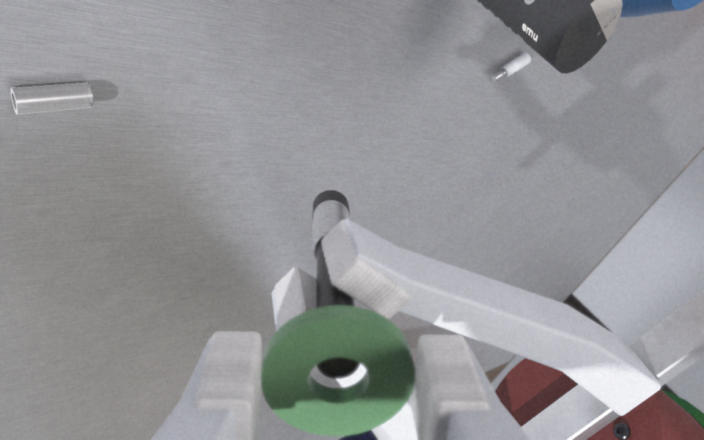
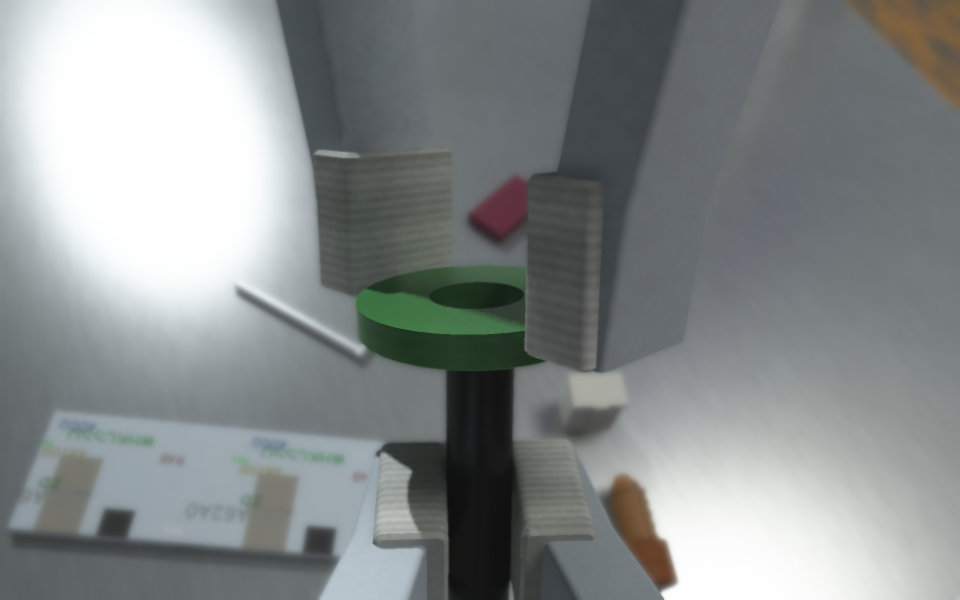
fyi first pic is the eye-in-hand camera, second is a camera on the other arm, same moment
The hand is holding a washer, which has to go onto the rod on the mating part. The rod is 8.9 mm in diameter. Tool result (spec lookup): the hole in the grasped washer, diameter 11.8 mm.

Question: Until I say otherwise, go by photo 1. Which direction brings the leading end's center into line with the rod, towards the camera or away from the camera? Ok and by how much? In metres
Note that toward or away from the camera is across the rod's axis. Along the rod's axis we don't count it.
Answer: 0.000 m
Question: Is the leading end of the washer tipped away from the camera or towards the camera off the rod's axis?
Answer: Towards
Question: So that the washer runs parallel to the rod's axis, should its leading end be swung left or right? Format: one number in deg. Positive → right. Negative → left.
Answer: 0
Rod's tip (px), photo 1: (338, 361)
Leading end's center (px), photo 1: (338, 365)
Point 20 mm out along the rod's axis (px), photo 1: (342, 438)
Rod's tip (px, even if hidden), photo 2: (480, 332)
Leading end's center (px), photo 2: (477, 327)
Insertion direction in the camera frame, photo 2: [-0.01, 0.97, 0.26]
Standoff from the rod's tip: 0.001 m
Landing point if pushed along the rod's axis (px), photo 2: (477, 333)
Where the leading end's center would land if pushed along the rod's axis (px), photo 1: (337, 363)
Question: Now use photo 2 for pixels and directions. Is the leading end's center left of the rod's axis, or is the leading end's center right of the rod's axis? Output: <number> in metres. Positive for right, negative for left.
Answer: 0.000
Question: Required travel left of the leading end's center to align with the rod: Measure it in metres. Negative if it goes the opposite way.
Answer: 0.000
